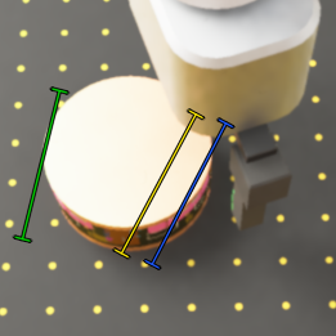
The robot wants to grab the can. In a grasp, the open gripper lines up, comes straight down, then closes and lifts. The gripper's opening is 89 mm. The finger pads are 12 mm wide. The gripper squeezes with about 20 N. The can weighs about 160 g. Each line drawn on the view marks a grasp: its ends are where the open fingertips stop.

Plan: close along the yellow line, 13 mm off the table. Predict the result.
It's held firmly, and lifts cleanly.
